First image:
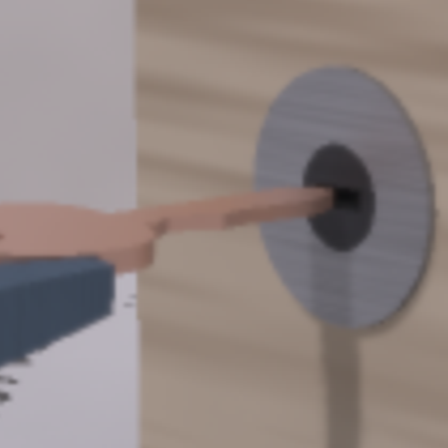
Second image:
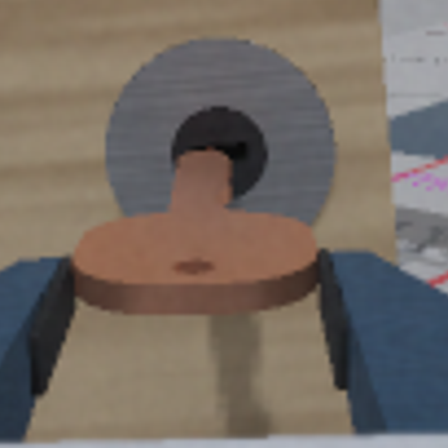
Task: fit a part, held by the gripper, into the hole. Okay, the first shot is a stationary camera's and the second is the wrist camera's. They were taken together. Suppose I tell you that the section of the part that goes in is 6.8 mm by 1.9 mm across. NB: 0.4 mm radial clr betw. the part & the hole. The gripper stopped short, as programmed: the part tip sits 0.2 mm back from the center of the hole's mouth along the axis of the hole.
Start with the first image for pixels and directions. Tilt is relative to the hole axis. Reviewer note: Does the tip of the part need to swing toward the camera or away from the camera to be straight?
The tip needs to swing 3° toward the camera.
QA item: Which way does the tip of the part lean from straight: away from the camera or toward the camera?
The tip leans 3° away from the camera.
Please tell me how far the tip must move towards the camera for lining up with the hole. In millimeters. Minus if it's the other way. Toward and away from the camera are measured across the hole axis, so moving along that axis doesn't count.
1.8
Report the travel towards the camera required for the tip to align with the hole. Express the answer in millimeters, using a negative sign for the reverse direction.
1.8
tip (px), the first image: (326, 197)
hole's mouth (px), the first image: (338, 197)
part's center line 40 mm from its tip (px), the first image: (65, 237)
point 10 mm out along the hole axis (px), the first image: (273, 207)
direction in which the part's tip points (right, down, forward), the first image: [0.70, -0.12, 0.71]
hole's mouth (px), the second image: (219, 154)
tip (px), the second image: (206, 156)
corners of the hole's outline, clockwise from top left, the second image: (190, 146), (246, 142), (248, 161), (192, 166)
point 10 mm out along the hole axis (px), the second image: (214, 173)
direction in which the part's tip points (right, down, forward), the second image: [0.01, -0.16, 0.99]
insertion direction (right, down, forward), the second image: [0.05, -0.18, 0.98]
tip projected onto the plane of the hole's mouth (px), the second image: (206, 156)
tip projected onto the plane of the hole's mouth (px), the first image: (328, 197)
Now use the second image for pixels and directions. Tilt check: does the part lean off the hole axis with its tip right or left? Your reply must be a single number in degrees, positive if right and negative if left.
-3
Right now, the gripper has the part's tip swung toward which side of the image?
Left
